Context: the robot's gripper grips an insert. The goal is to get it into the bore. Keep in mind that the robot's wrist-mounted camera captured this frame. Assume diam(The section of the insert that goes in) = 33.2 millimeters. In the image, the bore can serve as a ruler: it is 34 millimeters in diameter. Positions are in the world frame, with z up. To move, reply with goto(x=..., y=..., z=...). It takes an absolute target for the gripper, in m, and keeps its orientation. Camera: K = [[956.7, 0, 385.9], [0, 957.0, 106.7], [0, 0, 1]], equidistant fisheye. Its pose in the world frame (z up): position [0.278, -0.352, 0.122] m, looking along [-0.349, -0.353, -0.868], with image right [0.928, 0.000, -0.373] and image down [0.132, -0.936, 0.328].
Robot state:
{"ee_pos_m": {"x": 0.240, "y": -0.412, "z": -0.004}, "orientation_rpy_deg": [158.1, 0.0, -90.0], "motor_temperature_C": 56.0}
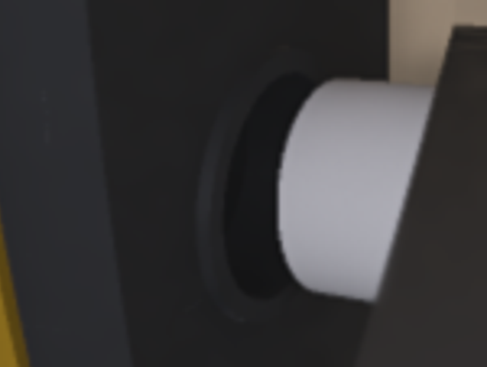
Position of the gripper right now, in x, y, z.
{"x": 0.240, "y": -0.412, "z": -0.004}

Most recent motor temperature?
56.0 C

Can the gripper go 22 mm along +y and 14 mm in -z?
goto(x=0.240, y=-0.390, z=-0.018)
